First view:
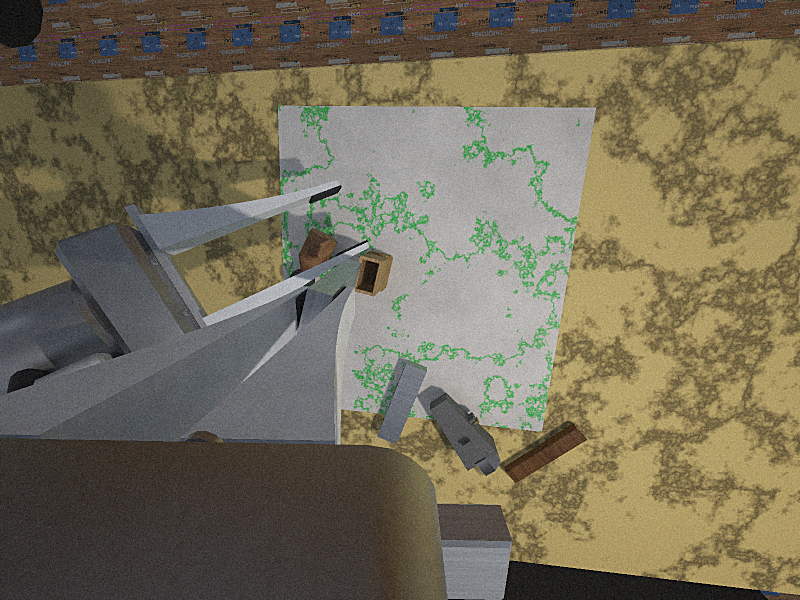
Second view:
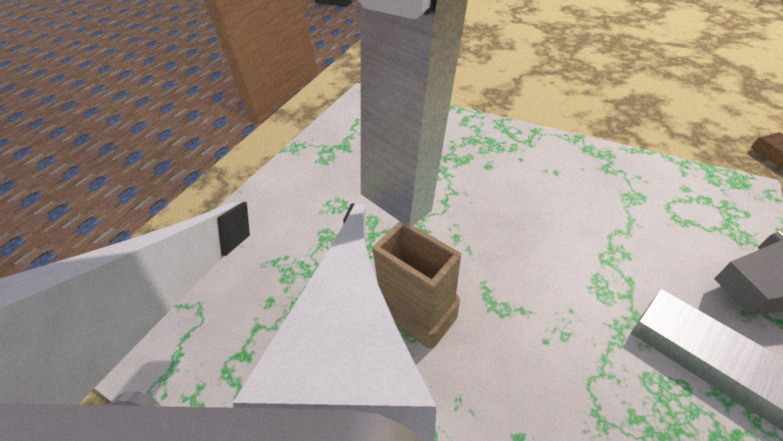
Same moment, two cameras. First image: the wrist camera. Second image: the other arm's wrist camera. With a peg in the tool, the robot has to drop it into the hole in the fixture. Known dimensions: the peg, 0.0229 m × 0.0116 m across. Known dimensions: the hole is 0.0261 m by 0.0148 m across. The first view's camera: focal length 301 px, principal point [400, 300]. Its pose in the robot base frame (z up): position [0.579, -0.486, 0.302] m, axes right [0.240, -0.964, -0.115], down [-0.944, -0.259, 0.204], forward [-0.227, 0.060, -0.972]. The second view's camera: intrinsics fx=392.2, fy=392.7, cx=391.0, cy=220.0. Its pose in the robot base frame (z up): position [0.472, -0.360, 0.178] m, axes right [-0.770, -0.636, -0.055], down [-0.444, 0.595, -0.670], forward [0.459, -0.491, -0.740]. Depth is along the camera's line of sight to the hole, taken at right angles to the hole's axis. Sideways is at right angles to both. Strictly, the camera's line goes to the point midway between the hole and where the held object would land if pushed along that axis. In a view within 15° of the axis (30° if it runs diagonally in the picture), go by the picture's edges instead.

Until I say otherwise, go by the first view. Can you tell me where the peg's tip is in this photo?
[350, 275]

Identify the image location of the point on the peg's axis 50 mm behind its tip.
[335, 291]

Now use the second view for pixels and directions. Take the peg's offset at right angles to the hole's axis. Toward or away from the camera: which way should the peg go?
Away from the camera

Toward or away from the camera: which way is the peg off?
Toward the camera

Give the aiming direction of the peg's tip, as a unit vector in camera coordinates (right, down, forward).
[-0.05, 0.71, 0.70]

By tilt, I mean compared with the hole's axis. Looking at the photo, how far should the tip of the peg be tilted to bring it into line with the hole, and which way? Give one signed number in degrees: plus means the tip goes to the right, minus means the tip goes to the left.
6°

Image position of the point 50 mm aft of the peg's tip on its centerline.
[407, 57]

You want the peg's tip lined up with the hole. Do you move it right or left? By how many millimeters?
right, 6.9 mm

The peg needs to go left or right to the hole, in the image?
Right

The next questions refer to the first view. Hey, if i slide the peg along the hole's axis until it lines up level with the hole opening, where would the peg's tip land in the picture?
[360, 270]

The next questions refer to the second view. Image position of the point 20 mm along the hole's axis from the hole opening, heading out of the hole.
[415, 217]

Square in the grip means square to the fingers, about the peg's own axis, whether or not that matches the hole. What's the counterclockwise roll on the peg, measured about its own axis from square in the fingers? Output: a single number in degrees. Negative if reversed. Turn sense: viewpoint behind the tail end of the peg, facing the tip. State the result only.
-17

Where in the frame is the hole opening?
[416, 250]

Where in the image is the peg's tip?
[395, 202]

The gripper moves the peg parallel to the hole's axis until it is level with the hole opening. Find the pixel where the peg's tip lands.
[399, 257]

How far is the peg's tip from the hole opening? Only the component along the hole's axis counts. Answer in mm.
31.3 mm

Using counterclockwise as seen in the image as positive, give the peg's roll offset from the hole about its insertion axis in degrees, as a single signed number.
-4

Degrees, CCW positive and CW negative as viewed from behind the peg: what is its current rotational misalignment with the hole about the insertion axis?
-4°

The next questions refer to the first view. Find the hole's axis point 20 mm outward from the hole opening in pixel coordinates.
[361, 279]

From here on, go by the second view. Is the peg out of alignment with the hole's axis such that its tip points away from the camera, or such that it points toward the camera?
toward

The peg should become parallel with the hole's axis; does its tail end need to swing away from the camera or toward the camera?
toward

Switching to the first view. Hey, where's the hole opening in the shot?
[367, 276]
